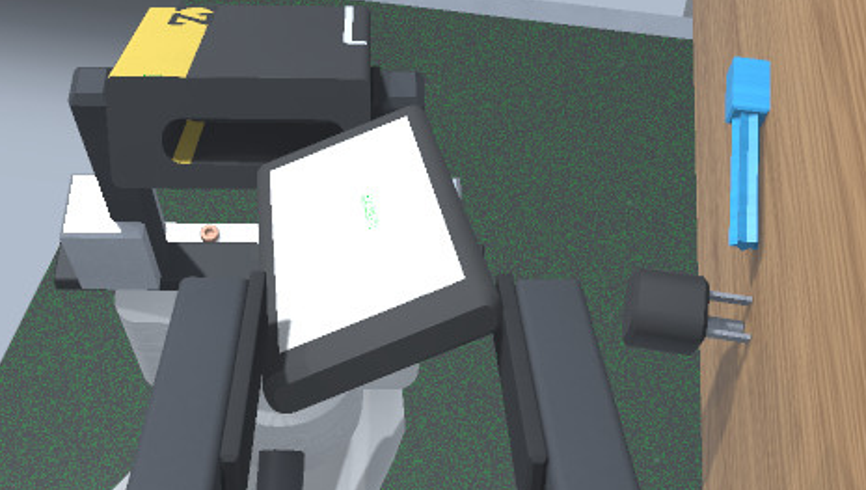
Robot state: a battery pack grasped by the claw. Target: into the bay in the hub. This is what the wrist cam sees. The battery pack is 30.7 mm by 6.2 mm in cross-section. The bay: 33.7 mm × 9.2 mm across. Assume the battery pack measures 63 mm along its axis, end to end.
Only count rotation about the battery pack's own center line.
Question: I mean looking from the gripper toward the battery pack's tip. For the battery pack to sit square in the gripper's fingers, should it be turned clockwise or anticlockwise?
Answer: clockwise
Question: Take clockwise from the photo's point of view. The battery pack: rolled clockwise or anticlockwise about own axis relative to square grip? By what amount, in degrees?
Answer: anticlockwise, 22°
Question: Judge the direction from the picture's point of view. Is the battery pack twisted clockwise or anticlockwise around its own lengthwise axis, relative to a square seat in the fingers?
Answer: anticlockwise
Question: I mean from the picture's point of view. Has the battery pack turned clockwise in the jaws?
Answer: no
